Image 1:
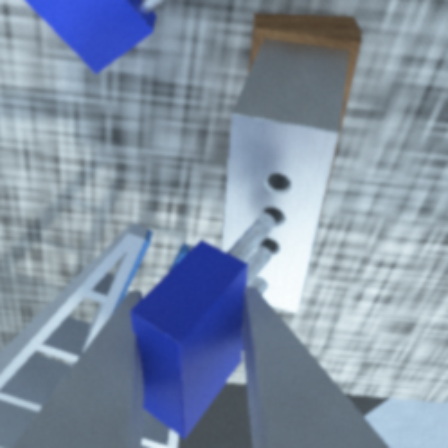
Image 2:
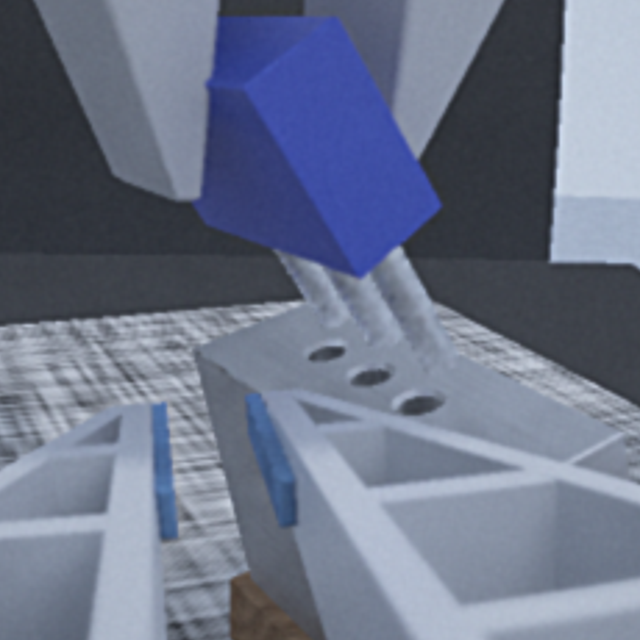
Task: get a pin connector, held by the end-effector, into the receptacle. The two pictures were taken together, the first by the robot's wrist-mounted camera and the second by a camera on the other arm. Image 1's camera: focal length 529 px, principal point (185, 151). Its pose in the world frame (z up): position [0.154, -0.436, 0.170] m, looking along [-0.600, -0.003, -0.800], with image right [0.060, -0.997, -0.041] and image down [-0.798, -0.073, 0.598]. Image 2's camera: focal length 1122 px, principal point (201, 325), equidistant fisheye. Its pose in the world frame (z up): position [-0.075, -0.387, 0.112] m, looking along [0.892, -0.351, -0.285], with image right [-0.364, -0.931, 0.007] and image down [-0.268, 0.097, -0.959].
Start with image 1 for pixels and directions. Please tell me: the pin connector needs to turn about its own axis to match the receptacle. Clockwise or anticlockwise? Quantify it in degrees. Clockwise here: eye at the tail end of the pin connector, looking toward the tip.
clockwise, 3 degrees
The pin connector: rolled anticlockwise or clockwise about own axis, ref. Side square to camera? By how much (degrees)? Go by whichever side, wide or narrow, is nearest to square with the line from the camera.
anticlockwise, 23 degrees
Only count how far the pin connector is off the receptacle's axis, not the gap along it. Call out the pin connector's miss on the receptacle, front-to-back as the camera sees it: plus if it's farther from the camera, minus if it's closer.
+6.7 mm
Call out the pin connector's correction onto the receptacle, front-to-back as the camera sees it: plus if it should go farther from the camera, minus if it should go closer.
-6.7 mm
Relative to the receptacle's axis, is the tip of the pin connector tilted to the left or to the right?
right
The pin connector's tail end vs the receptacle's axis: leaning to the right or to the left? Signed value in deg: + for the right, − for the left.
-20
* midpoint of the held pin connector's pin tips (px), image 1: (264, 253)
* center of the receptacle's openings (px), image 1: (272, 216)
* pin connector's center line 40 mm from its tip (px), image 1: (175, 359)
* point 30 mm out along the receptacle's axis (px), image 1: (251, 301)
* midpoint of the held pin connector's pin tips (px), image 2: (386, 338)
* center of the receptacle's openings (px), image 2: (369, 374)
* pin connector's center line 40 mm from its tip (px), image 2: (234, 89)
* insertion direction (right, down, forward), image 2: [0.22, 0.90, 0.37]
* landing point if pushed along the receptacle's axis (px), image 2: (395, 389)
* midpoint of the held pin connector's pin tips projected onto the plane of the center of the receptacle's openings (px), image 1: (269, 233)
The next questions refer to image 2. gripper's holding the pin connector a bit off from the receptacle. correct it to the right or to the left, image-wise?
to the left
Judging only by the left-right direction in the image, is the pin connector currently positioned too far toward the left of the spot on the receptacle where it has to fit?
No
